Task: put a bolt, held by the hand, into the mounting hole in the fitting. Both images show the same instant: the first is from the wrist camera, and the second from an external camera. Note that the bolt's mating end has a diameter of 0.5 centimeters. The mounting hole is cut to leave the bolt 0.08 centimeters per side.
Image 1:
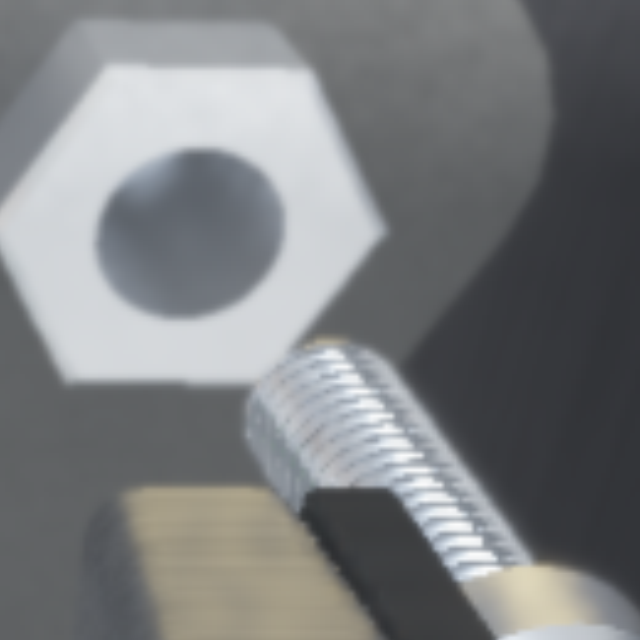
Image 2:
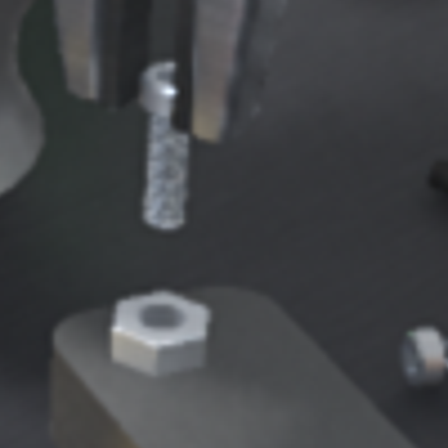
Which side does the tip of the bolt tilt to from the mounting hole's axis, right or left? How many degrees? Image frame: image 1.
0°
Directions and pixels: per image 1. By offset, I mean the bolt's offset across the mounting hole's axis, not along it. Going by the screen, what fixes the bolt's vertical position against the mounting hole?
Bring it lower
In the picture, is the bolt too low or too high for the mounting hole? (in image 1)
It's too high in the picture.
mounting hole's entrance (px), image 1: [190, 234]
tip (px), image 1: [321, 410]
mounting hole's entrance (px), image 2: [161, 317]
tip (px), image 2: [164, 219]
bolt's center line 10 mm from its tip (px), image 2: [168, 146]
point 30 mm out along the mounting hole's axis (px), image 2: [173, 102]
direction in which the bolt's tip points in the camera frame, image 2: [-0.02, 0.75, 0.66]
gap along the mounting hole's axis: 14 mm
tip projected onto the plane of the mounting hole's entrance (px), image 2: [158, 319]
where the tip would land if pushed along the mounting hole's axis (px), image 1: [190, 214]
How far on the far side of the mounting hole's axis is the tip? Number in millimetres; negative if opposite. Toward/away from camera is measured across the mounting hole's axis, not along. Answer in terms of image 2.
-1
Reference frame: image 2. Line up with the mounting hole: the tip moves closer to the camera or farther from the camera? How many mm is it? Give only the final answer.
1 mm farther
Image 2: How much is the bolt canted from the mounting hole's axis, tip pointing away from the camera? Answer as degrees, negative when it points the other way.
0
